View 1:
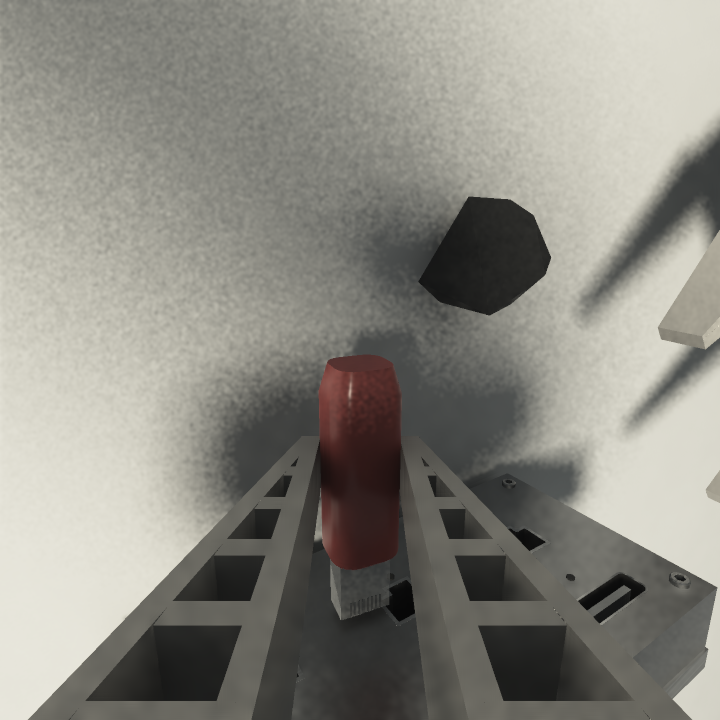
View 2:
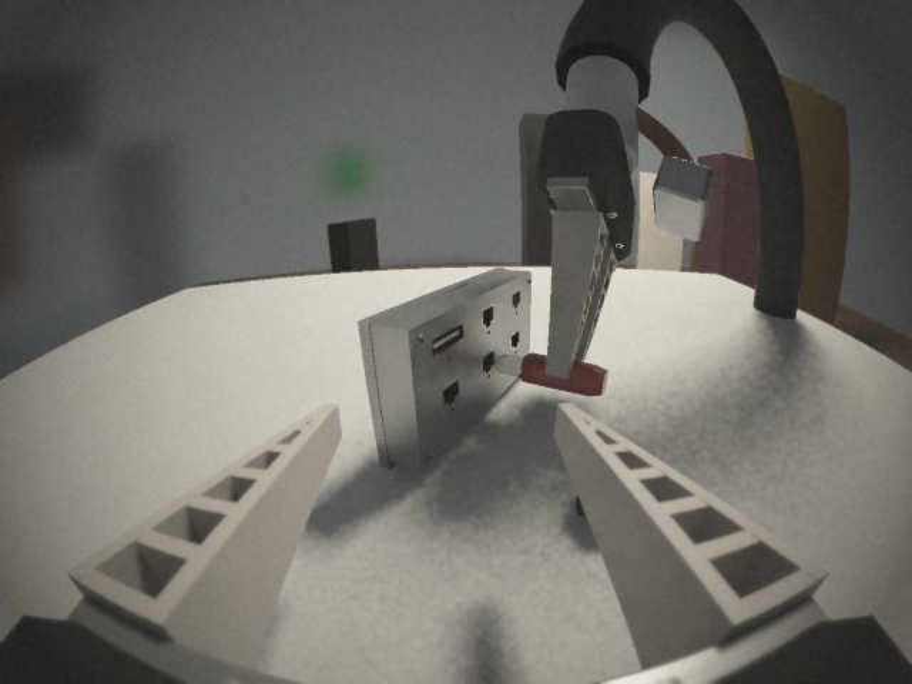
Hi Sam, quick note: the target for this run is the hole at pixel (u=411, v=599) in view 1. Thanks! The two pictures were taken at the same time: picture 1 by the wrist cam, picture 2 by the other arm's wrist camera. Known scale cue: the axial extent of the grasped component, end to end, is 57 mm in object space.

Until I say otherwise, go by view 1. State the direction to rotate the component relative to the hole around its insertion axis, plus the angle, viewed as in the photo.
counterclockwise, 8°

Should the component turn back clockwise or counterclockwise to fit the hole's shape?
counterclockwise

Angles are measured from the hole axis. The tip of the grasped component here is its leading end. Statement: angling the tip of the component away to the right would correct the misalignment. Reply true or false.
true

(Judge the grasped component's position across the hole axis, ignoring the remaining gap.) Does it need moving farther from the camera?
Yes.

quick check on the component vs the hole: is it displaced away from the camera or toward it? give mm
toward the camera, 2.3 mm

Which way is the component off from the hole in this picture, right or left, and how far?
Left, 11.9 mm

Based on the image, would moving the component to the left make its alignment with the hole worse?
Yes
